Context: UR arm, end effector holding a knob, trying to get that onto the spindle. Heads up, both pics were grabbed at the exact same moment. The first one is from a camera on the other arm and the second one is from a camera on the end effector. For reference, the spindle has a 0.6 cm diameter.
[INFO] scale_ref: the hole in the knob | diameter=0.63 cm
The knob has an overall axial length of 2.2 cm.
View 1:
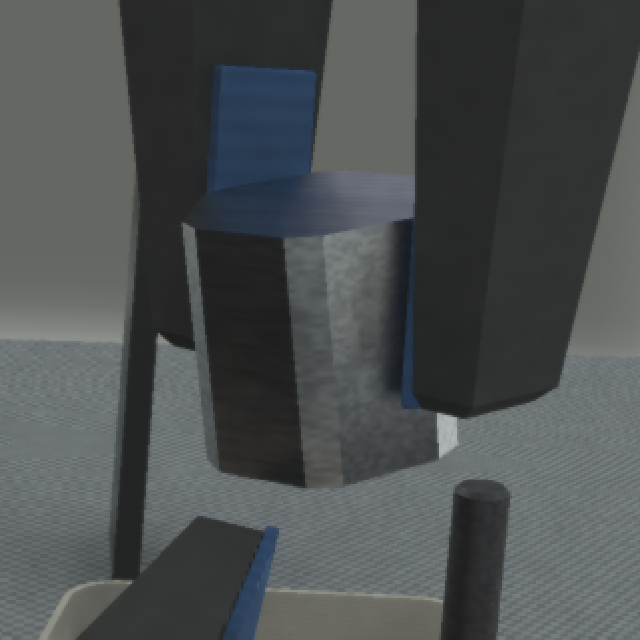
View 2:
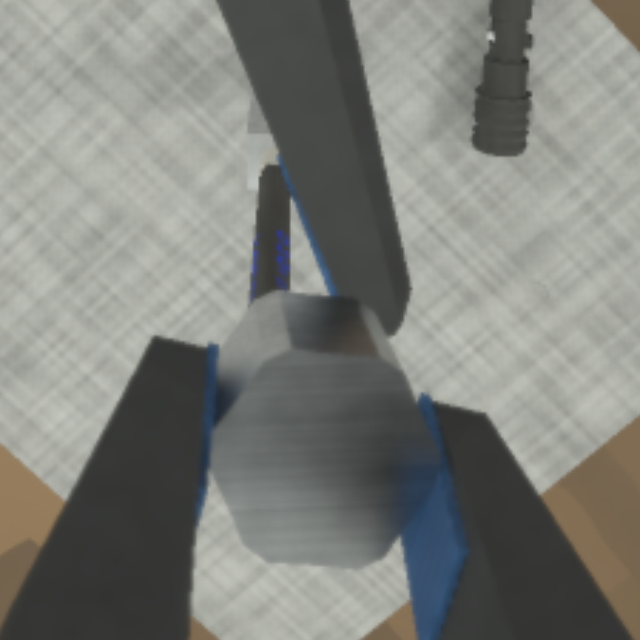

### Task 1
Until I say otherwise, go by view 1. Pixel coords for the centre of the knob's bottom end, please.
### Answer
(337, 434)
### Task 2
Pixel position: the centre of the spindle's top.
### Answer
(482, 486)
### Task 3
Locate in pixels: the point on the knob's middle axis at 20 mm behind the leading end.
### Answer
(319, 218)
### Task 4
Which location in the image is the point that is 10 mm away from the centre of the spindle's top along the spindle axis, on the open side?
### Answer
(491, 391)
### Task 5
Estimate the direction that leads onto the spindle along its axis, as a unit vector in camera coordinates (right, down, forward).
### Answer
[-0.10, 0.99, 0.08]
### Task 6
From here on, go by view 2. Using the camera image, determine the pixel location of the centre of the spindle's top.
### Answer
(258, 501)
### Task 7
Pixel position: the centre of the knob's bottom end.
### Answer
(305, 383)
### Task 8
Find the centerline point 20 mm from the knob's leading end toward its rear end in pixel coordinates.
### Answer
(323, 453)
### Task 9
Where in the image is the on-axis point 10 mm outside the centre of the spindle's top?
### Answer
(256, 552)
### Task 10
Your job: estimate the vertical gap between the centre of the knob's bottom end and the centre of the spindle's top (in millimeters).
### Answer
9.3 mm
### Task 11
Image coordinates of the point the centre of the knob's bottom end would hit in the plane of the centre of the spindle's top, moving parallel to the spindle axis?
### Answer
(304, 344)
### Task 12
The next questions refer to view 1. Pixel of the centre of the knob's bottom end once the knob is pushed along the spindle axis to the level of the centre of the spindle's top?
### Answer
(328, 535)
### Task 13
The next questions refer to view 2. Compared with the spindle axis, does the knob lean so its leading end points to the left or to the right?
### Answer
left
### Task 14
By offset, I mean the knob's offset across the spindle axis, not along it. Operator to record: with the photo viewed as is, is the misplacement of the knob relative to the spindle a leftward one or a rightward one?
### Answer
Rightward
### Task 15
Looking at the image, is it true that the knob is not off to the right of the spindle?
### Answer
No
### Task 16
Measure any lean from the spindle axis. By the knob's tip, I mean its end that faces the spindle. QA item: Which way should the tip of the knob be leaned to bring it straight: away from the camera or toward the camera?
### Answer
The tip should be leaned 11° toward the camera.
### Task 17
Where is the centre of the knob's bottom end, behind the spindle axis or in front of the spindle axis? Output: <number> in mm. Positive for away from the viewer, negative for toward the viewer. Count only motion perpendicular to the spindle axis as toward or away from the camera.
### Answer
-22.3
